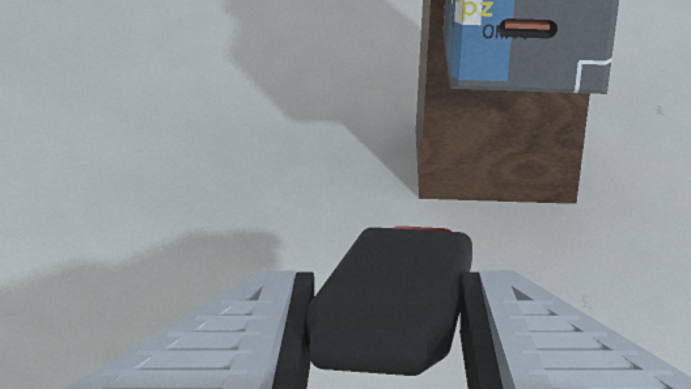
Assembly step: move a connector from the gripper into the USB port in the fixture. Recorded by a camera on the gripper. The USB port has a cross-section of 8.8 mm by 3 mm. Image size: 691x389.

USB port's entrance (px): [528, 28]
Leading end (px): [422, 236]
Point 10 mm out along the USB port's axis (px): [536, 55]
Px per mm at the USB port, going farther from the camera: 6.1
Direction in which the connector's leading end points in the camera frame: [0.14, -0.04, 0.99]
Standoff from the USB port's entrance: 34 mm
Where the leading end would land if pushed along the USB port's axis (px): [415, 113]

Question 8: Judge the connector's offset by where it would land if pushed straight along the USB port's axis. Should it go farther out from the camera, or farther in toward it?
Farther in toward the camera, 11 mm.

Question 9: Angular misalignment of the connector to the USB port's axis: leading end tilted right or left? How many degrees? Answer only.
4° right

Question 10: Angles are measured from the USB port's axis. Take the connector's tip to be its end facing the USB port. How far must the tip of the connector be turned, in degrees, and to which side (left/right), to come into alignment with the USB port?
4 degrees, left

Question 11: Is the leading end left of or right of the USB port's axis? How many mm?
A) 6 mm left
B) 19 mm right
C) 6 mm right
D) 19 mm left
D

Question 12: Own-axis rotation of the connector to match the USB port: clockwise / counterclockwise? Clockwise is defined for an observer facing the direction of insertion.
Clockwise

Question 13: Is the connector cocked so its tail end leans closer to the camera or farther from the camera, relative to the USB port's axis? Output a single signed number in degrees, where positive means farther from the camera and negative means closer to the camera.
-22

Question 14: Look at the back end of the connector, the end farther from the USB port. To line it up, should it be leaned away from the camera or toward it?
Away
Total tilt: 22°
